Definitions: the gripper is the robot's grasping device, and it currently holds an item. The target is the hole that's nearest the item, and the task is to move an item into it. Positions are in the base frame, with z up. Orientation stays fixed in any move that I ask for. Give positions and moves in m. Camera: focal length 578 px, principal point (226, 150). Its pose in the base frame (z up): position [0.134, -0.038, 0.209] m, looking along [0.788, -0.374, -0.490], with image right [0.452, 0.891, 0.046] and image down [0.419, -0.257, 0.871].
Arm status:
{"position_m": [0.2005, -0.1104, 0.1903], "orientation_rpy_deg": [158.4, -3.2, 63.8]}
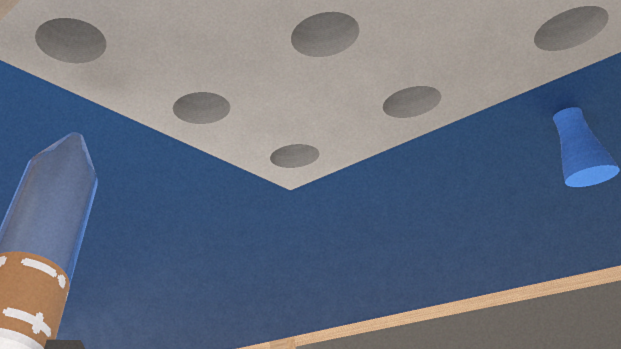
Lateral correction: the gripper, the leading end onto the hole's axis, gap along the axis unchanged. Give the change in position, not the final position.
[-0.0099, 0.0049, 0.0000]
